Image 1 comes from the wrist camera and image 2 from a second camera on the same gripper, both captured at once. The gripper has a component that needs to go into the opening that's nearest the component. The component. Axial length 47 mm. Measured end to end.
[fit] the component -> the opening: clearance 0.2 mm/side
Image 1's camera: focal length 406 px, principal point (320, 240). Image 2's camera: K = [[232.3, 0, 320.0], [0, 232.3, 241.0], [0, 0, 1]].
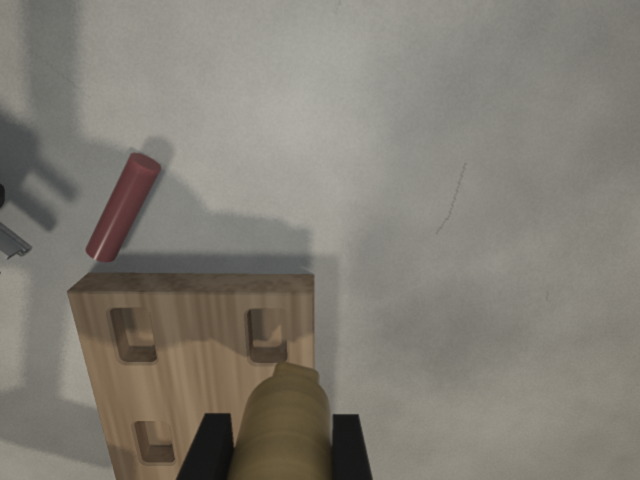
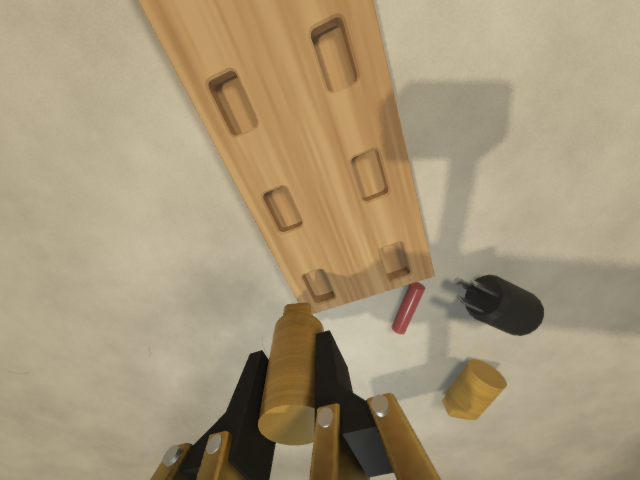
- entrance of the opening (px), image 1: (267, 338)
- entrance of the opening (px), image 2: (318, 287)
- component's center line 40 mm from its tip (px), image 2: (295, 403)
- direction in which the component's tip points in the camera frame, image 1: [0.00, -0.29, 0.96]
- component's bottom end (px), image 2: (300, 318)
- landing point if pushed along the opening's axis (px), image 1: (294, 343)
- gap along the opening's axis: 2.5 cm

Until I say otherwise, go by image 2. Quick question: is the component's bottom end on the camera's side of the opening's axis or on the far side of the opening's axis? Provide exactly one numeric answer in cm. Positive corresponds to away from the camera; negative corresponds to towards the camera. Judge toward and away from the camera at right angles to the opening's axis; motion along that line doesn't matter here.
0.2

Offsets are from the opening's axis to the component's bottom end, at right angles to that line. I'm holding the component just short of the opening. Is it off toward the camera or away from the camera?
It's off away from the camera.
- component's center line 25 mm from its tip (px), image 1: (282, 461)
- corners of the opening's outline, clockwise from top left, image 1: (246, 310), (285, 310), (287, 364), (249, 364)
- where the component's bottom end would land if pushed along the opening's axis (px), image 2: (303, 289)

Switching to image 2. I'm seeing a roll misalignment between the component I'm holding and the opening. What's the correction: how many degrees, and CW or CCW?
16° CCW

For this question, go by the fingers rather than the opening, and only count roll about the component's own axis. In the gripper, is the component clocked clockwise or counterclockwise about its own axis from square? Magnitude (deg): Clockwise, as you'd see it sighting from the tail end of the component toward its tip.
clockwise, 16°
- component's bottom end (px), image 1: (289, 394)
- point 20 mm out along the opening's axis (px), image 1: (259, 377)
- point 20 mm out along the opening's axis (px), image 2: (318, 309)

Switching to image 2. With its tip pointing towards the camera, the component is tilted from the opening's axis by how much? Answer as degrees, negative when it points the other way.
5

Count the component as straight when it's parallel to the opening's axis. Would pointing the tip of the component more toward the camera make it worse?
Yes

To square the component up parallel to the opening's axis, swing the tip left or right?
right

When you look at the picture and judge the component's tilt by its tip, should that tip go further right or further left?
The tip should go further right.
